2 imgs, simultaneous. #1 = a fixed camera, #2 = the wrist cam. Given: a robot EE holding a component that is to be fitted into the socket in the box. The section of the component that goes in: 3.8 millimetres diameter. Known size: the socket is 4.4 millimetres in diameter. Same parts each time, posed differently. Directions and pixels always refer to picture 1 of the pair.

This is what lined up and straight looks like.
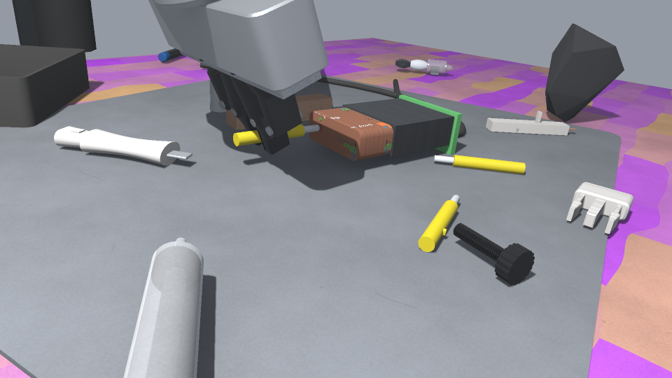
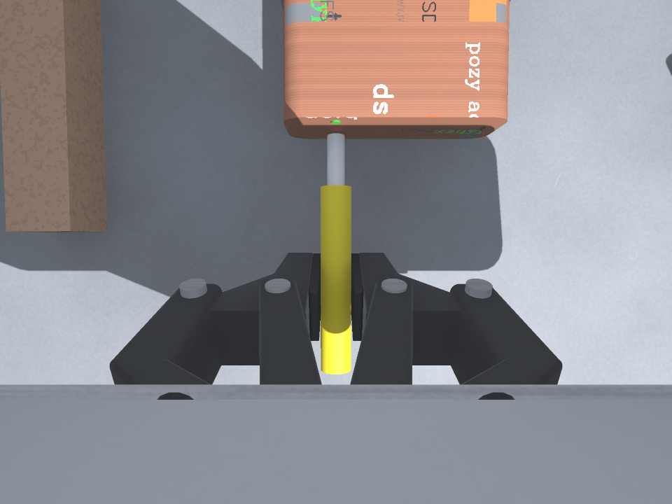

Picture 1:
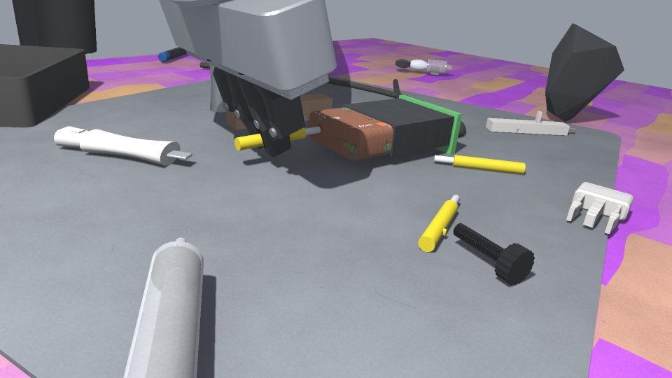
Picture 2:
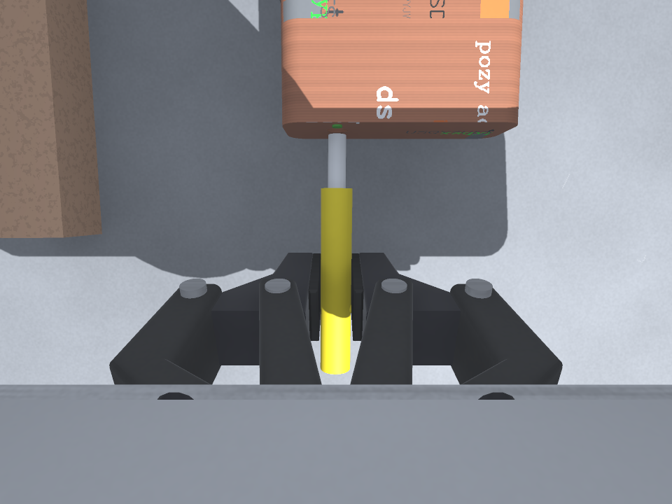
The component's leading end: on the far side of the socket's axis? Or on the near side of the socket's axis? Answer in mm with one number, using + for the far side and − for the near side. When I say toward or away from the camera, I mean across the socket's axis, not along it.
0

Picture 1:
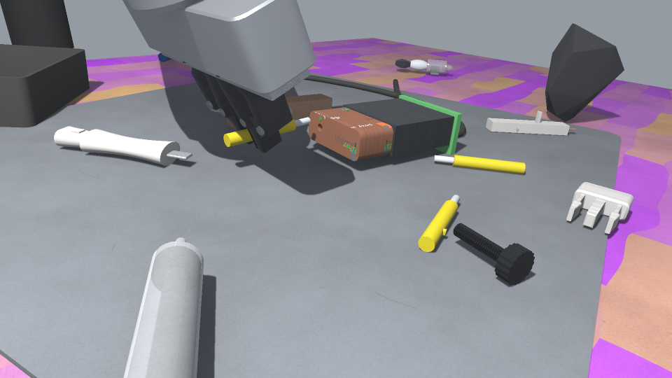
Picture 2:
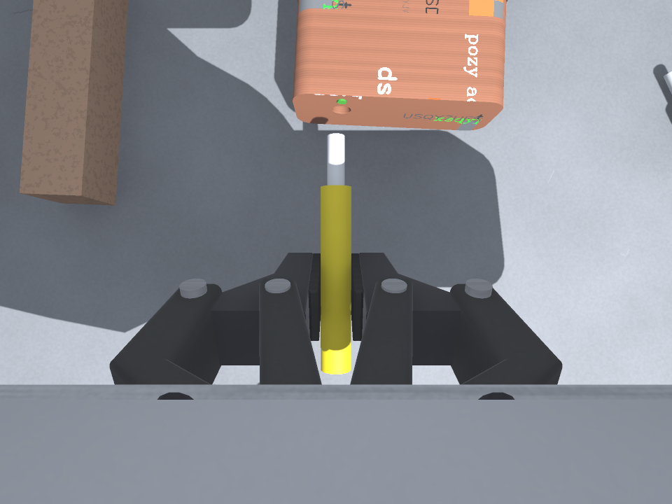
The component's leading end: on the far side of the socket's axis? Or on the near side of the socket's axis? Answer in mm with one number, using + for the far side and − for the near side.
-1

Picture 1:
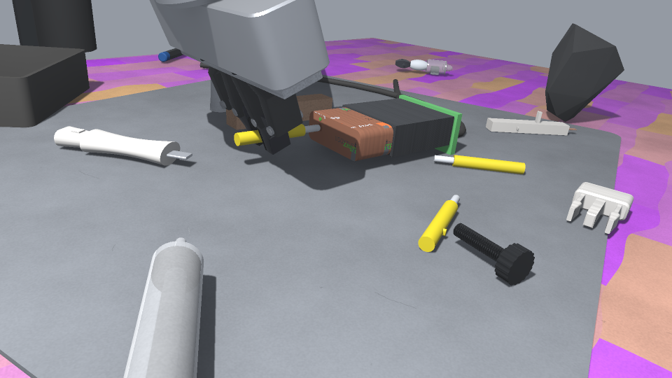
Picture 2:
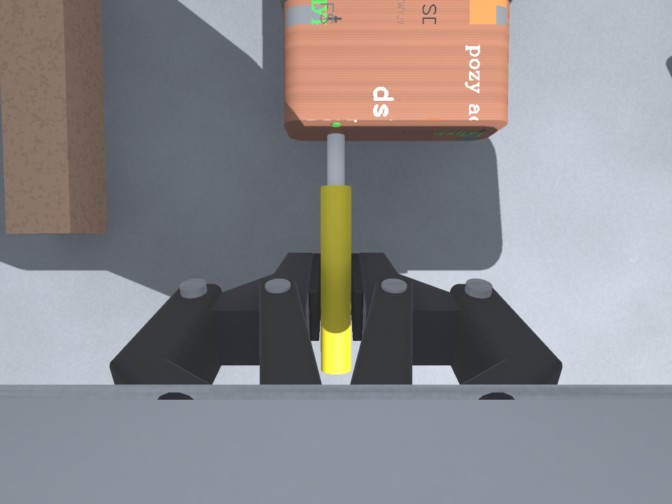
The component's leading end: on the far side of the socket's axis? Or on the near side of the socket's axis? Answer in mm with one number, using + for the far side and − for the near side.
0

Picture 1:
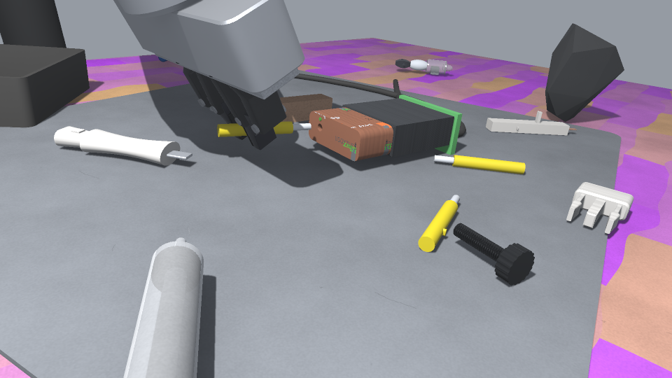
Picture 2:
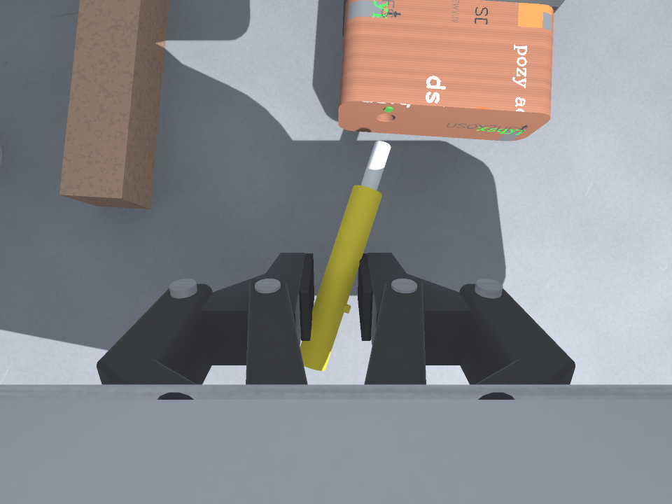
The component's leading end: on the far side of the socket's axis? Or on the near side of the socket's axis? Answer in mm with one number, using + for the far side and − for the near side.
0
